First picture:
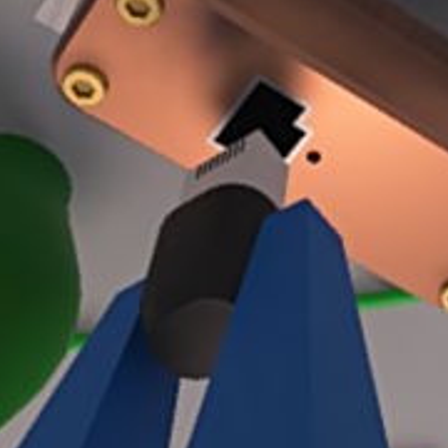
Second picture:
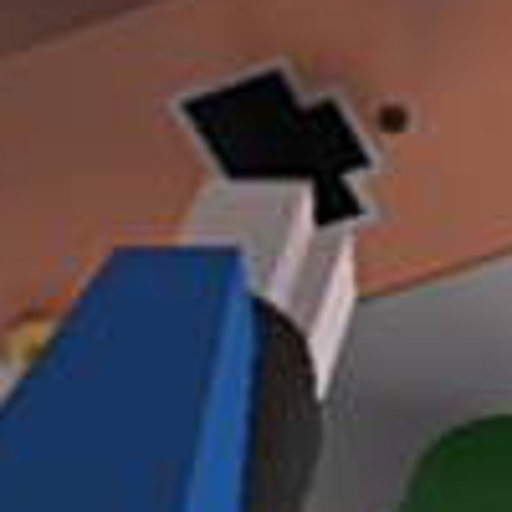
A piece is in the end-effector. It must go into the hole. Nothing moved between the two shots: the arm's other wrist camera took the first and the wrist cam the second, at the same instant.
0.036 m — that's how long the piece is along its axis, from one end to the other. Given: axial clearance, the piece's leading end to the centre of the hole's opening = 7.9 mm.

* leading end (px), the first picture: [238, 168]
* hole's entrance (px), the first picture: [259, 124]
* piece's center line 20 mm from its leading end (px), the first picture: [220, 256]
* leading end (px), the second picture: [266, 258]
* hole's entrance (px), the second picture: [274, 158]
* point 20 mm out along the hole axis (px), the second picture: [226, 349]
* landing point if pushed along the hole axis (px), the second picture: [284, 187]
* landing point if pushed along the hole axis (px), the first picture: [247, 133]
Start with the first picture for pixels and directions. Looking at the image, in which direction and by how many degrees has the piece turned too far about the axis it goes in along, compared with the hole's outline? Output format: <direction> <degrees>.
clockwise 22
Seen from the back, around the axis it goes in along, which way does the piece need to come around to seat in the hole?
Counterclockwise
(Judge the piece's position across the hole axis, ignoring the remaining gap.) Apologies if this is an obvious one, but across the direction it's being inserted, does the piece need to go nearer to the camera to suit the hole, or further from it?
nearer
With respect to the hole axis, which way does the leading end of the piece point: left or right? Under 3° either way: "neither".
neither
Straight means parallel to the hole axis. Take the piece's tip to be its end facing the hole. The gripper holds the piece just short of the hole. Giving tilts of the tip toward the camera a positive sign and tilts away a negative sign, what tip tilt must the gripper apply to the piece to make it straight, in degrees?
+6°
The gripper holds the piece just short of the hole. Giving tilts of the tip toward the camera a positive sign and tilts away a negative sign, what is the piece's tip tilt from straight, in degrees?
-6°
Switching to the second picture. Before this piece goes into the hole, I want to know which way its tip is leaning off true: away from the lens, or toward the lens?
Away from the lens
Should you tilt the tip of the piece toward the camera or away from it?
toward
